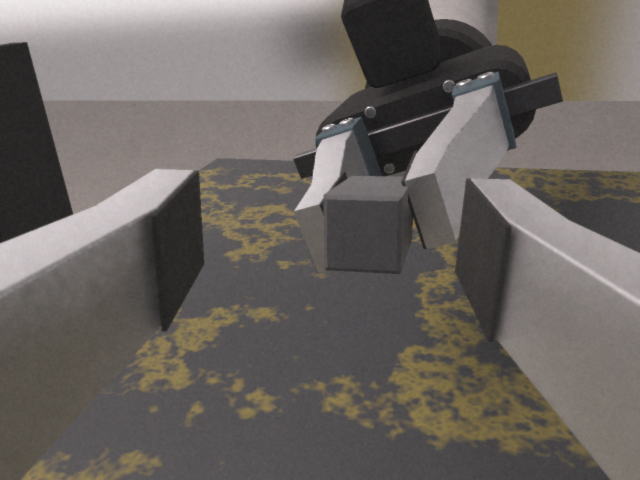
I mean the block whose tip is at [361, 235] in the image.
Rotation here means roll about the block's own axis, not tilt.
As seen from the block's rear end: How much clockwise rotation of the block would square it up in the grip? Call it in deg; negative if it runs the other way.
17

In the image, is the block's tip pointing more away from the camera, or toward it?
toward

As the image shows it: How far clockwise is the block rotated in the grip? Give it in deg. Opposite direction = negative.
17
